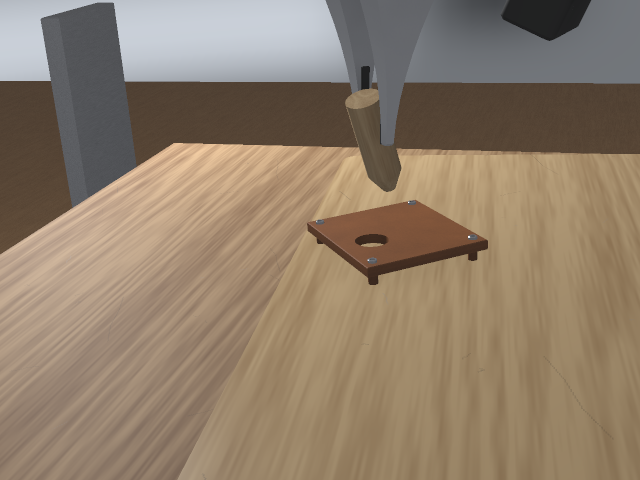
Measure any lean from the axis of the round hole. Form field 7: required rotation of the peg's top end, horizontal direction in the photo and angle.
Right, 12°
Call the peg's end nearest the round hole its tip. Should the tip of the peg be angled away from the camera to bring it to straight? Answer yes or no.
no
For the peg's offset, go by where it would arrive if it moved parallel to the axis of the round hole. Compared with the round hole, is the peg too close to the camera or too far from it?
Too far
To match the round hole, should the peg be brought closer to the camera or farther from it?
Closer
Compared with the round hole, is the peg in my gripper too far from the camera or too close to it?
It's too far from the camera.
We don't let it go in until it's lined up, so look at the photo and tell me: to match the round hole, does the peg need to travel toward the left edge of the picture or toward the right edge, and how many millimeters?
Toward the left edge, 10 mm
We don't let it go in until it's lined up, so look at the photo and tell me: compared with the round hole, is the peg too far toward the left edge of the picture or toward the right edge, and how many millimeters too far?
Toward the right edge, 10 mm
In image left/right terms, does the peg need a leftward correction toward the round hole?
Yes
